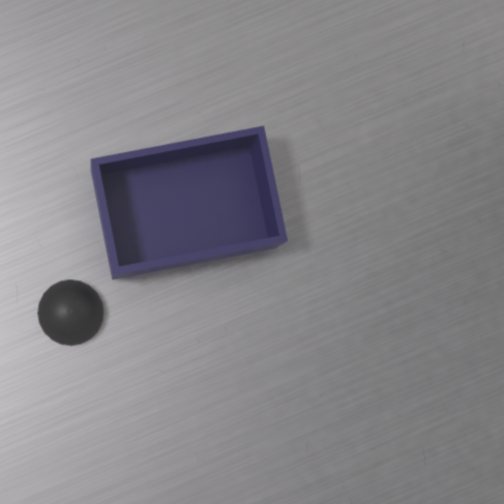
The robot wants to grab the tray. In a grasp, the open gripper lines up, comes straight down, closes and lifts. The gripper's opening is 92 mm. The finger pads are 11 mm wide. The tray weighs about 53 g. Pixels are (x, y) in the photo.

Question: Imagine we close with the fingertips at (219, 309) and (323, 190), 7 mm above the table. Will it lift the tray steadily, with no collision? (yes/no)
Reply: no
